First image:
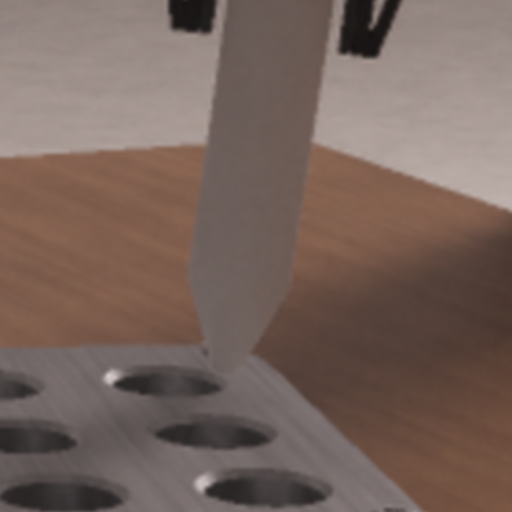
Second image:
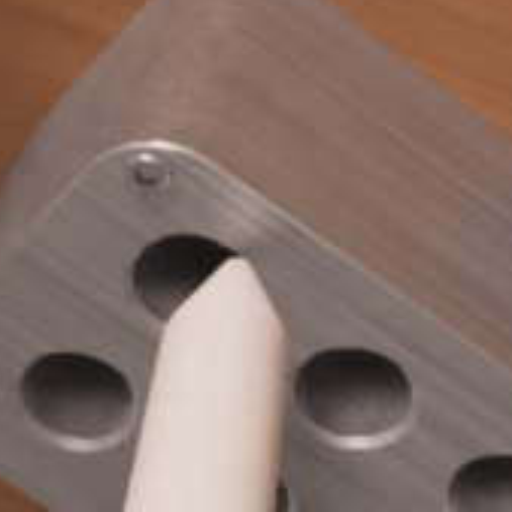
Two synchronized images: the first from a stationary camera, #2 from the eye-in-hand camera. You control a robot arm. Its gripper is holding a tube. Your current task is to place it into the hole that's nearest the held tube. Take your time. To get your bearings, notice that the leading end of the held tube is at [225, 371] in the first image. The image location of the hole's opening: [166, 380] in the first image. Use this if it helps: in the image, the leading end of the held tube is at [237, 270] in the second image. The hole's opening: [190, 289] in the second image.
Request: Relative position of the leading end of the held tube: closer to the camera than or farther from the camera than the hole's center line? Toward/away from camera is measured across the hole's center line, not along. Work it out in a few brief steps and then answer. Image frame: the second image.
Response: The second image: tip at [237, 270], hole at [190, 289]
The first image: tip at [225, 371], hole at [166, 380]
Let g be the gap along the axis, d the offset away from the second image's camera, and s the offset to the right in the second image
s ≈ 4.8 mm
In the second image it looks -3.4 mm out along the axis: 0.7 g + 0.72 d - 0.01 s = -3.4
In the first image it looks 1.6 mm out along the axis: 0.97 g - 0.16 d - 0.2 s = 1.6
Solving: g = 1.6 mm, d = -6.2 mm
So: closer

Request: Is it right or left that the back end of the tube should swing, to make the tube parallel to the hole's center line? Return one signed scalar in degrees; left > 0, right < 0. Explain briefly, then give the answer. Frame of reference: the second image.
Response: Tip at [237, 270]
30 mm back along its center line: [204, 480]
If it were straight, that would be at [180, 490]
The difference has a component of 20.2 px right
At about 10.42 px/mm, that's 20.2 / 10.42 = 1.9 mm
Its back end leans asin(1.9 / 30) = 4° that way, so its tip points left
So: 4

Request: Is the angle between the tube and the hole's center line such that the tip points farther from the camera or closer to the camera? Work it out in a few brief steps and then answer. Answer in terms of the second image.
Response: If it were straight, the tube would be seen about 43° from end-on
It's seen about 40° from end-on
Its back end leans 43 - 40 = 3° closer to the camera, so its tip points farther from the camera
So: farther
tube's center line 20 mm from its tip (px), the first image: [246, 226]
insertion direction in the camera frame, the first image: [-0.03, 0.95, 0.30]
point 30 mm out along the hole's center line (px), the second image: [125, 507]
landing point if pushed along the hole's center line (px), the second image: [240, 260]
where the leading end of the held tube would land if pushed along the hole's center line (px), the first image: [224, 383]
